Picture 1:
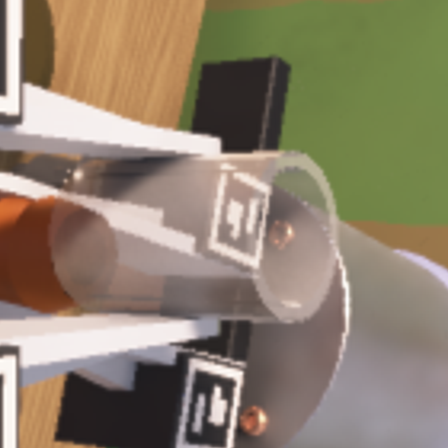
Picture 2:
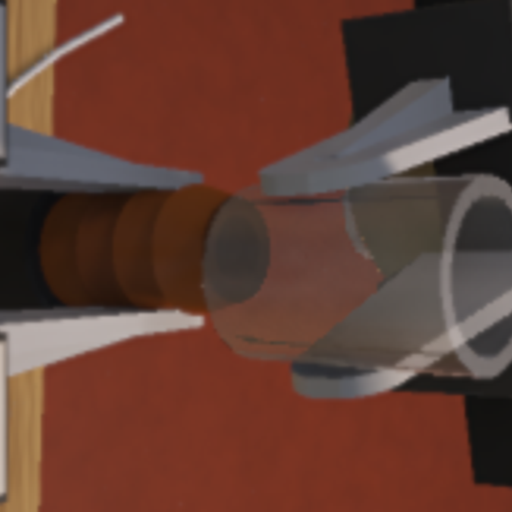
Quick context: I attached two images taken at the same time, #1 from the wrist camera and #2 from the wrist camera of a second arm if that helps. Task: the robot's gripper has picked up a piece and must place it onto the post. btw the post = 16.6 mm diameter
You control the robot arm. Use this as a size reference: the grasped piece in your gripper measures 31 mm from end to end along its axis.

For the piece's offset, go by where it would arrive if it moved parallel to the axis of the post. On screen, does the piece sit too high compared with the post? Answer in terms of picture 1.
Yes
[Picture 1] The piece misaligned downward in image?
No
